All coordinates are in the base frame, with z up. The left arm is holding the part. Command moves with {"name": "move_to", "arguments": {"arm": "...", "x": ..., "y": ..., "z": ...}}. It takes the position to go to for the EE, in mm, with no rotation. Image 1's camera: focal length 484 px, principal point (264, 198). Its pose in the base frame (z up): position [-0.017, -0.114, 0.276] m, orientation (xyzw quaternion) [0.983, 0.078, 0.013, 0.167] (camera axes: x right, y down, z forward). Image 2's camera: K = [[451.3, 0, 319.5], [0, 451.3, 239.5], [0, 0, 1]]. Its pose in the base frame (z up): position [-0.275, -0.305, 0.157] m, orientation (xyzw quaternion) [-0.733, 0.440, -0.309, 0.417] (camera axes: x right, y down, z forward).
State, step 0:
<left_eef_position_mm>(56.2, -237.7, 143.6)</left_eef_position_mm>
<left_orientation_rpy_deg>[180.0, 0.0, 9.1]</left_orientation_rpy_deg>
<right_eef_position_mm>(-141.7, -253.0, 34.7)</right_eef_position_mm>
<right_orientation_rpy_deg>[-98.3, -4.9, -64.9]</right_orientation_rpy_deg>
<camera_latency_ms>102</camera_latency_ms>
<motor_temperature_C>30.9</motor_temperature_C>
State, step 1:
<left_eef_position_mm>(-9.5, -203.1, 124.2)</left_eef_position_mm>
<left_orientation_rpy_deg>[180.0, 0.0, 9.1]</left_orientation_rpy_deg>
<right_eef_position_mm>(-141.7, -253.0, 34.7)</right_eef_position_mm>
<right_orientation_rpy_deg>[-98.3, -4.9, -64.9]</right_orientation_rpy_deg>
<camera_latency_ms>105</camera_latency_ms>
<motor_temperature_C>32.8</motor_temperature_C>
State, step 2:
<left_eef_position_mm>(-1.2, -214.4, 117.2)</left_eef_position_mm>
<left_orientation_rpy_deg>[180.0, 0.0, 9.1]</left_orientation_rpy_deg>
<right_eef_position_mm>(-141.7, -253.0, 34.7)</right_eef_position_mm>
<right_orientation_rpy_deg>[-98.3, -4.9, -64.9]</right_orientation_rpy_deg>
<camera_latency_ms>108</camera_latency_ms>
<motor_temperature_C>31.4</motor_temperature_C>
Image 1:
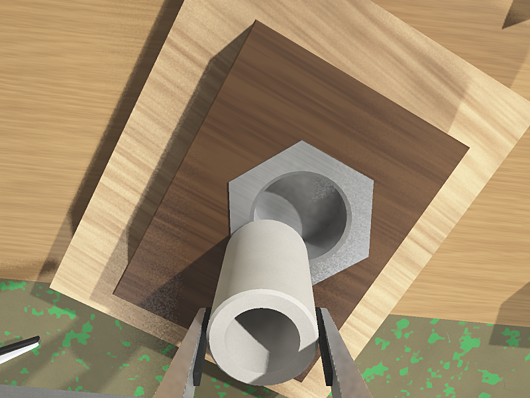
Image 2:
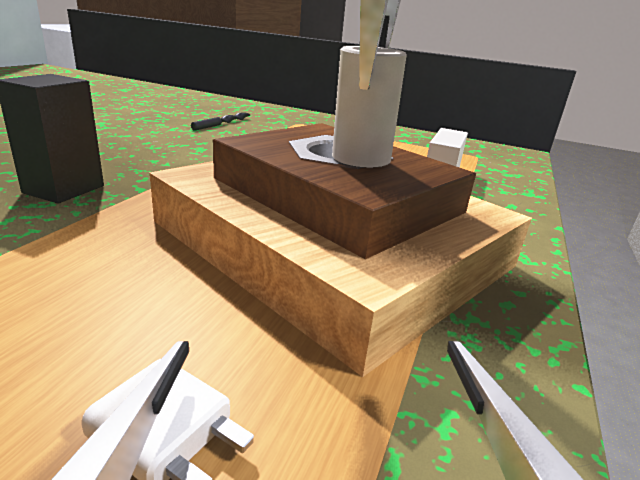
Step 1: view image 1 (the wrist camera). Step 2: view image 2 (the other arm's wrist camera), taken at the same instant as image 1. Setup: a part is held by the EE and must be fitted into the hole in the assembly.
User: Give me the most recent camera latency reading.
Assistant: 108 ms
